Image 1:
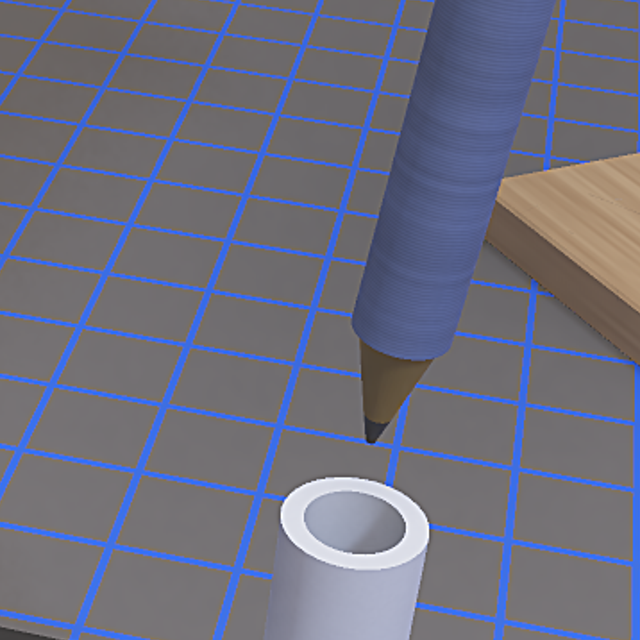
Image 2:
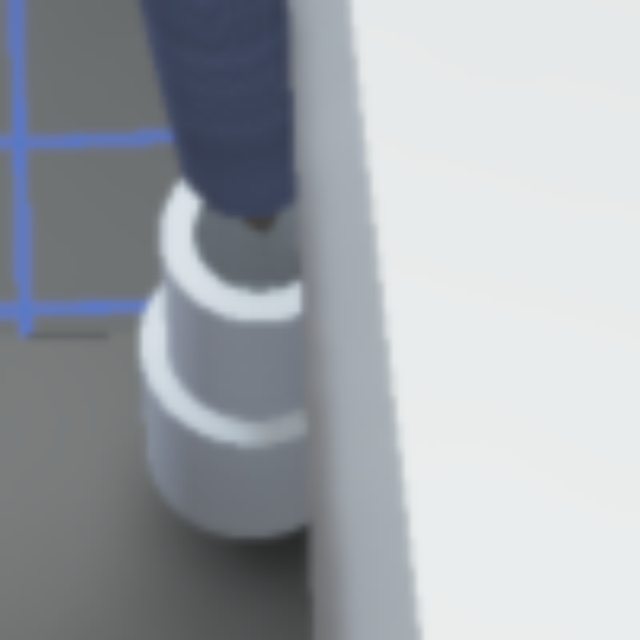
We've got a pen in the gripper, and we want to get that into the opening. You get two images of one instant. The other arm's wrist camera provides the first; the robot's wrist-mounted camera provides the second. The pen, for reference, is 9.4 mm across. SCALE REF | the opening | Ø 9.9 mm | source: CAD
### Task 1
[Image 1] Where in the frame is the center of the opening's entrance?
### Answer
x=354, y=522
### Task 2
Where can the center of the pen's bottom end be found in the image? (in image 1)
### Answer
x=370, y=441
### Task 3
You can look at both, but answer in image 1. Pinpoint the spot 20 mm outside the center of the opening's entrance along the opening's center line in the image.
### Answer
x=384, y=347
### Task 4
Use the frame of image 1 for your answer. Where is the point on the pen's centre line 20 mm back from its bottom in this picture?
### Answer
x=420, y=262
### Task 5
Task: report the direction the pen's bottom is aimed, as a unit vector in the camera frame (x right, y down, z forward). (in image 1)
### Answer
[-0.15, 0.80, 0.59]
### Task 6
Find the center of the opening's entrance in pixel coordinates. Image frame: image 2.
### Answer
x=259, y=233
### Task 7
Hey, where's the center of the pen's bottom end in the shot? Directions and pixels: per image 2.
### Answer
x=263, y=227
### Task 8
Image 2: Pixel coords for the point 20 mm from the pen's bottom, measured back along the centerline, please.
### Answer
x=241, y=110
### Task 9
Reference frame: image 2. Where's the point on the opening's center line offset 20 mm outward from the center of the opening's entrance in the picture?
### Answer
x=265, y=119
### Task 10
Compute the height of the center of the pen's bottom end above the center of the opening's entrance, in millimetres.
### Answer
8
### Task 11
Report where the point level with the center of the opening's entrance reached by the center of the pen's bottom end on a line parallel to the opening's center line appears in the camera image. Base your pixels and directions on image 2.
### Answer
x=261, y=267
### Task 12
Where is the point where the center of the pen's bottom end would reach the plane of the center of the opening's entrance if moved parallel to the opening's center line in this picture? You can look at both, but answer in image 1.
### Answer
x=359, y=505
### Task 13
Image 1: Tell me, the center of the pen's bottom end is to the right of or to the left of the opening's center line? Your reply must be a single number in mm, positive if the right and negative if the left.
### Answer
0
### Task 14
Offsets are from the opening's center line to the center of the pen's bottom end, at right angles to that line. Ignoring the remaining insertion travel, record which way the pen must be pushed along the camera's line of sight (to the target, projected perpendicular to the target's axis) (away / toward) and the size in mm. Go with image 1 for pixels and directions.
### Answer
Toward, 3 mm
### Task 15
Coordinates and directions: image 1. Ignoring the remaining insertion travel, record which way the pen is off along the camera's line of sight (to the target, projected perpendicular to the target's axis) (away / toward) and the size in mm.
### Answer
Away, 3 mm
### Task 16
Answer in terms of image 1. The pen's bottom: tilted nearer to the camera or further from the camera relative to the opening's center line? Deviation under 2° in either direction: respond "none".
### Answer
none
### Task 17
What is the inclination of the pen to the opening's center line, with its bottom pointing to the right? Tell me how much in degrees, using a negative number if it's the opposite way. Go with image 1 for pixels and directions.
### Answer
-5
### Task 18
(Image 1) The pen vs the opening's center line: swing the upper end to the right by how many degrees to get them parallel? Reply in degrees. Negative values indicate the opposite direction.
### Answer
-5
